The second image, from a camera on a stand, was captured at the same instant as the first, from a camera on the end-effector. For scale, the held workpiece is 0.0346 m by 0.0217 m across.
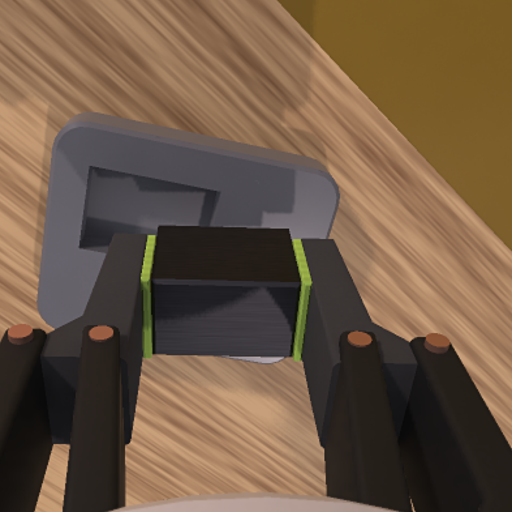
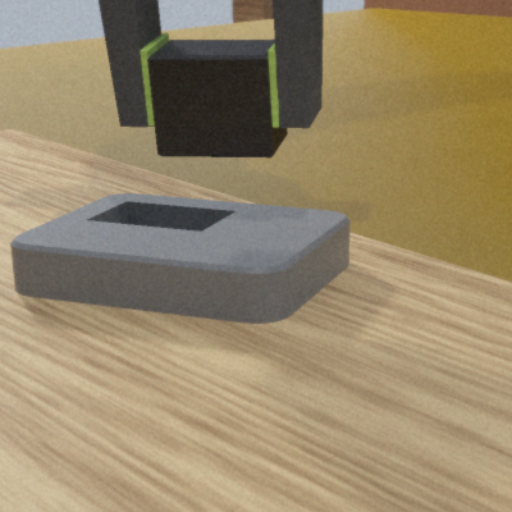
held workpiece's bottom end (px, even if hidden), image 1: (222, 261)
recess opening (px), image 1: (148, 220)
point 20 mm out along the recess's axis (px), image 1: (144, 245)
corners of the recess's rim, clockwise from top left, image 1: (89, 165), (221, 191), (203, 270), (78, 248)
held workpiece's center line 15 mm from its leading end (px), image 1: (223, 290)
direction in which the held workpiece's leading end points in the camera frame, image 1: [-0.02, -0.55, 0.84]
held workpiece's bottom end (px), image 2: (224, 146)
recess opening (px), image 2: (162, 215)
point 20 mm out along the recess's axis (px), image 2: (158, 151)
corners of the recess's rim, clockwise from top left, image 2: (85, 220), (126, 201), (236, 211), (201, 231)
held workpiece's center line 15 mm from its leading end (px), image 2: (220, 96)
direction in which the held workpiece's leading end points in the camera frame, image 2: [0.04, 0.88, 0.47]
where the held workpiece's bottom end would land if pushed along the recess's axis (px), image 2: (226, 221)
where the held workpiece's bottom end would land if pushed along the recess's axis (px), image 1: (218, 232)

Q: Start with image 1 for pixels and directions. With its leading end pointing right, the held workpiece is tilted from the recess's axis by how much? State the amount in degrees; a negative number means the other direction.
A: +1

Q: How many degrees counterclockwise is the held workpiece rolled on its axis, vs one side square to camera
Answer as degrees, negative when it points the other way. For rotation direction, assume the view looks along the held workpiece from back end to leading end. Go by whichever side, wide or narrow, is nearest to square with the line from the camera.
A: -4

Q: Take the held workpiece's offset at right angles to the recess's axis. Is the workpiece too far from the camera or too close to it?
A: Too far from the camera, by 3.1 mm.

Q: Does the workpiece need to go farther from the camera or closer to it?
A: Closer to the camera, by 3.1 mm.

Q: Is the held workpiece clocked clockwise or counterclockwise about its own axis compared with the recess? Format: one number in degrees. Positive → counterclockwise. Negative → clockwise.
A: +10

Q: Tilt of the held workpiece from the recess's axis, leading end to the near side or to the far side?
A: near side

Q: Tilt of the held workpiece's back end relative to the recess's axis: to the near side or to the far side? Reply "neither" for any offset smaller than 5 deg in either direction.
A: far side
